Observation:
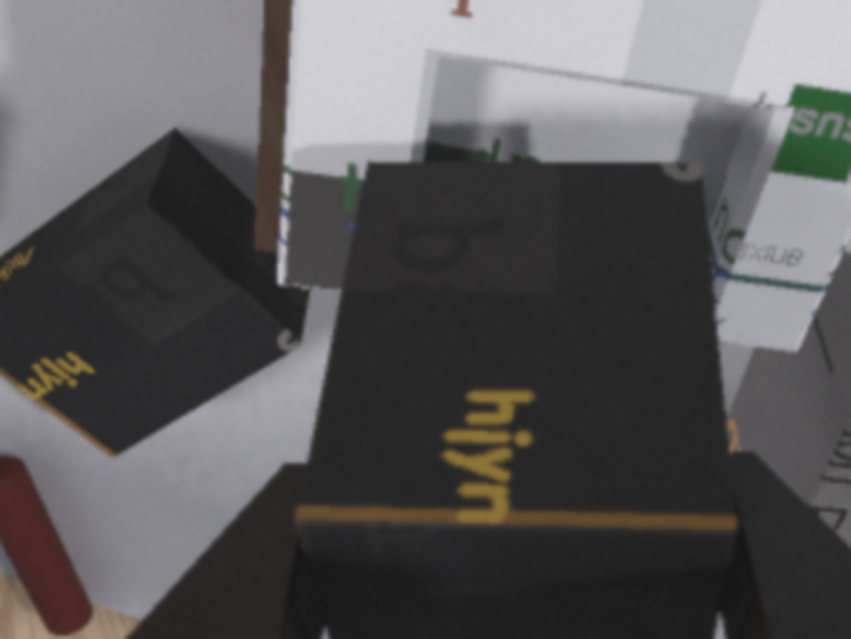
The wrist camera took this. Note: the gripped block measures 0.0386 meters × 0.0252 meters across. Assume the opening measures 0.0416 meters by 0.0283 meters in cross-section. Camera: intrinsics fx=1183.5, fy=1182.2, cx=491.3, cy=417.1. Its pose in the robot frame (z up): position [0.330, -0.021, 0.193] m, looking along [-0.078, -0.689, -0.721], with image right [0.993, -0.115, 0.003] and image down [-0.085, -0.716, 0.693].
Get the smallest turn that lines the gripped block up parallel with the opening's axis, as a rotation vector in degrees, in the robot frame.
[-5, 4, 0]
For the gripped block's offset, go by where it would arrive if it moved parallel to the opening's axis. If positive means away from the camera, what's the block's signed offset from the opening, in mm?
+2 mm
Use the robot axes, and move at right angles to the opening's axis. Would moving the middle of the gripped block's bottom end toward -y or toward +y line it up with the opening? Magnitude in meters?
+y, 0.002 m
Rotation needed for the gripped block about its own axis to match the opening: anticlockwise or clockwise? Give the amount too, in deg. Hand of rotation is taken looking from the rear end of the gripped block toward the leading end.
Clockwise, 12°
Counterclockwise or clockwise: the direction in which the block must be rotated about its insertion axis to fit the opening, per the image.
clockwise
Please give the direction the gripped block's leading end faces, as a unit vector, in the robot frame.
[0.07, 0.09, -0.99]
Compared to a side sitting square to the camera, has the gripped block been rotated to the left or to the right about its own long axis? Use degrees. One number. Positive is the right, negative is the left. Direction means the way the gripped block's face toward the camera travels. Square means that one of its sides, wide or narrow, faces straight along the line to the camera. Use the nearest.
-3
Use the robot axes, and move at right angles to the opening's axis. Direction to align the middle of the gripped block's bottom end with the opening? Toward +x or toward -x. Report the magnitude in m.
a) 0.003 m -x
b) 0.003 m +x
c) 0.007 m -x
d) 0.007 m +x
d
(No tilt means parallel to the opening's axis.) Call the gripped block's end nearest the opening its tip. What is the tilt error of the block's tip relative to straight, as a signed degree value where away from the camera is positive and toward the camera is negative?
-5°
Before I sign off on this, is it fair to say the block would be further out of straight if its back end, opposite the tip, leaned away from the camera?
Yes
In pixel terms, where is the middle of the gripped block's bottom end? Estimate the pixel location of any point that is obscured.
(534, 243)
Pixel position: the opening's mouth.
(584, 190)
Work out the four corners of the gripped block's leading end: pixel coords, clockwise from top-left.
(371, 161), (697, 163), (679, 316), (392, 312)
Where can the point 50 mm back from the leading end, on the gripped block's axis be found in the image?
(517, 586)
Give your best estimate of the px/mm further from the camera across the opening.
6.7
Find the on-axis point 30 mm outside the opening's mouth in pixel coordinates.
(600, 342)
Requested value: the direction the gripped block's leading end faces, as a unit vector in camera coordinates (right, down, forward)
[0.06, -0.76, 0.65]
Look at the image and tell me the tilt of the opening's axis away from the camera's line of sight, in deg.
33°
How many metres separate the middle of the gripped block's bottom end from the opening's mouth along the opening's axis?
0.008 m
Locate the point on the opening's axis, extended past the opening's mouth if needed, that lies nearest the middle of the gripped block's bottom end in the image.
(588, 227)
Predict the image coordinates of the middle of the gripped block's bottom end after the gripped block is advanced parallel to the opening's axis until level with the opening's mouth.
(532, 205)
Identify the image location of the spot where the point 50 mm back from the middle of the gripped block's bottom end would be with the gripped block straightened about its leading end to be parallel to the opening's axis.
(549, 557)
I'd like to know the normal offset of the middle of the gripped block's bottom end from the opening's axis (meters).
0.007 m
